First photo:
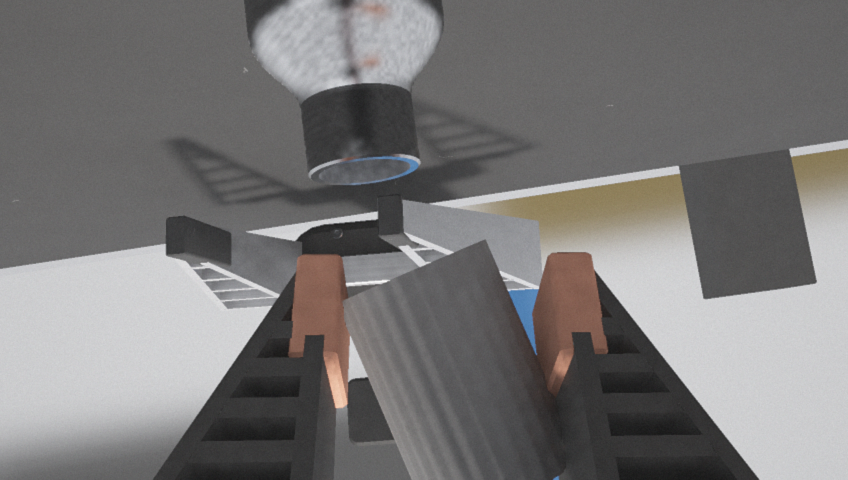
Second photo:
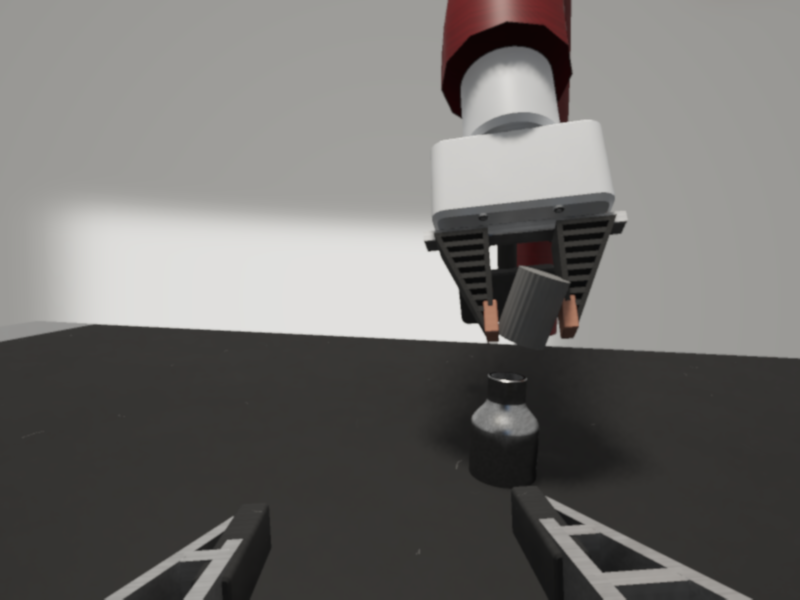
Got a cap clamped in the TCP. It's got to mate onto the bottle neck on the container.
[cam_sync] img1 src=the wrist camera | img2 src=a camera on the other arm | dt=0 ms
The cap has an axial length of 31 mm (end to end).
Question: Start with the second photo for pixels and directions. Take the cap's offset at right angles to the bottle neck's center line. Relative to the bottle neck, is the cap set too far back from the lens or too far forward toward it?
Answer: Too far back from the lens, 5.4 mm.
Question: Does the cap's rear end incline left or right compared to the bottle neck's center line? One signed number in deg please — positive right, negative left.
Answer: 16
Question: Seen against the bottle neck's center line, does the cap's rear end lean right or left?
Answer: Right
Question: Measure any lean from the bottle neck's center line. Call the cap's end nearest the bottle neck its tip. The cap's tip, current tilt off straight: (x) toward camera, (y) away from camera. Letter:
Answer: y
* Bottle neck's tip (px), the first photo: [365, 171]
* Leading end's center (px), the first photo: [411, 271]
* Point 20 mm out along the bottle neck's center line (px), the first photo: [381, 303]
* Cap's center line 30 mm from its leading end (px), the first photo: [496, 469]
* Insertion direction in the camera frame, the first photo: [-0.13, -0.98, 0.14]
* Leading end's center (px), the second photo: [519, 339]
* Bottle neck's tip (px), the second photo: [507, 376]
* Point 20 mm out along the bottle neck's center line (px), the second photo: [509, 332]
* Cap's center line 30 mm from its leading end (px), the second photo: [543, 277]
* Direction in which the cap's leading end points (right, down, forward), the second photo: [-0.28, 0.93, 0.22]
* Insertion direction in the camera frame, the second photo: [-0.03, 1.00, 0.09]
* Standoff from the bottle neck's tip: 16.3 mm
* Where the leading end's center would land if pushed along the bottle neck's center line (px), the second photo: [517, 374]
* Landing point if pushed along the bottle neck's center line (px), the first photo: [396, 159]
